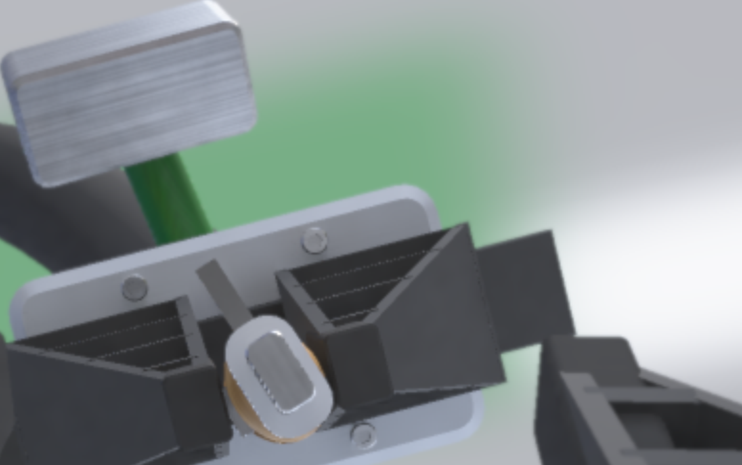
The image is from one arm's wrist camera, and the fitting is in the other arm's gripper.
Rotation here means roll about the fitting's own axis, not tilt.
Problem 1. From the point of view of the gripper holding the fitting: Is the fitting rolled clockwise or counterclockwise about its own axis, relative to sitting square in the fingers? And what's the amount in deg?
18° clockwise

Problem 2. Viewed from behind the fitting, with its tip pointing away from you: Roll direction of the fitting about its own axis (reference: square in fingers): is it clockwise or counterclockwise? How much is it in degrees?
18° clockwise
